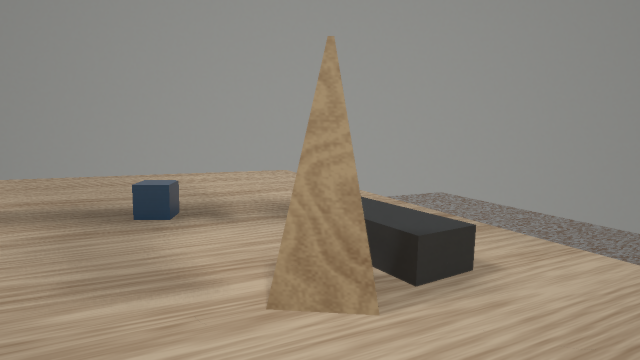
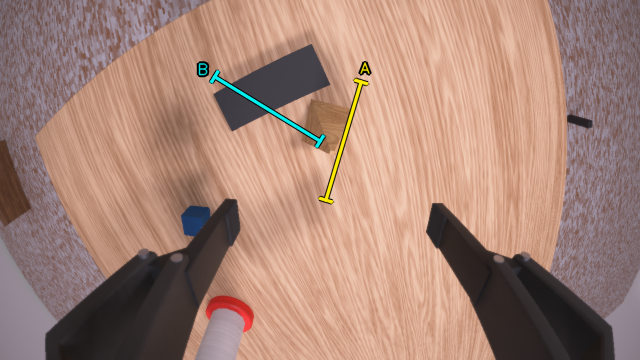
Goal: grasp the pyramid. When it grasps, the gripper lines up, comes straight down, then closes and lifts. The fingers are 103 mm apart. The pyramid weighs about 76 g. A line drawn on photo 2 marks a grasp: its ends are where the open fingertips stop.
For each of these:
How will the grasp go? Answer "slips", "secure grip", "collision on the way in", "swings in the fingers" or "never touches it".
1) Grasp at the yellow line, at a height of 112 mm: secure grip
